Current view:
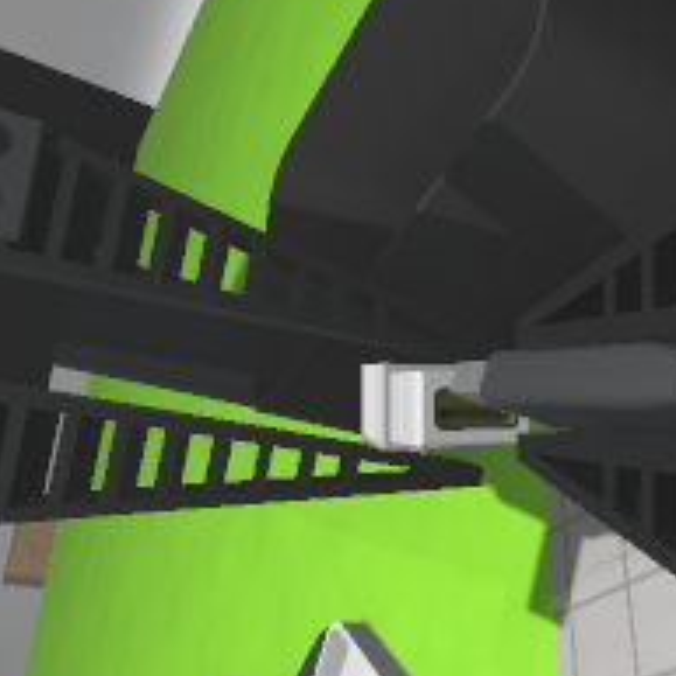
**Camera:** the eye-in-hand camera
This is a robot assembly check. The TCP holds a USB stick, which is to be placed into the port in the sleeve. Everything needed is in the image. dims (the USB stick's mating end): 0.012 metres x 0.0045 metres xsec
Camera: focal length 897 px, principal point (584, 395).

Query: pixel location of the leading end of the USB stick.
(490, 390)
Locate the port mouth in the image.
(477, 408)
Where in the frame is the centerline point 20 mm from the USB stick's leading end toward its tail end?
(559, 390)
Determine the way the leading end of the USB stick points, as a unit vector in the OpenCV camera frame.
[-0.51, -0.01, 0.86]
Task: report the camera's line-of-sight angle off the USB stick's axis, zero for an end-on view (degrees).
25
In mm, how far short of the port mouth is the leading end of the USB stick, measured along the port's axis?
10.2 mm
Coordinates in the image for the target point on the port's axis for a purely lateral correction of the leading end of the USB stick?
(506, 409)
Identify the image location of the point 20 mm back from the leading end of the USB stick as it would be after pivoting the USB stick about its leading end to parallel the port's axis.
(559, 390)
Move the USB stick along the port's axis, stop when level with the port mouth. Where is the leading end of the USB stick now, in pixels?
(462, 390)
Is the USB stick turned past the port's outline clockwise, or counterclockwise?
clockwise
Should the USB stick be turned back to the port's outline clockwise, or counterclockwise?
counterclockwise
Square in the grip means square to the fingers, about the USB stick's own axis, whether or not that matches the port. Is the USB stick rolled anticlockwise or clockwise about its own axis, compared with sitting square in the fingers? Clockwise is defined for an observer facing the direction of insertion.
Clockwise
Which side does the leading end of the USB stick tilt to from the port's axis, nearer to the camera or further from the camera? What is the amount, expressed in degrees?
0°
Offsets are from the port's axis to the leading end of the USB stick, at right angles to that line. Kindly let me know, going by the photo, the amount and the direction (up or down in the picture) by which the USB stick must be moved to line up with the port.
Down, 2.7 mm
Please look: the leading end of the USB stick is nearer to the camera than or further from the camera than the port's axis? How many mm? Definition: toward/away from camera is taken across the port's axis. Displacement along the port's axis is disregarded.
2.7 mm nearer
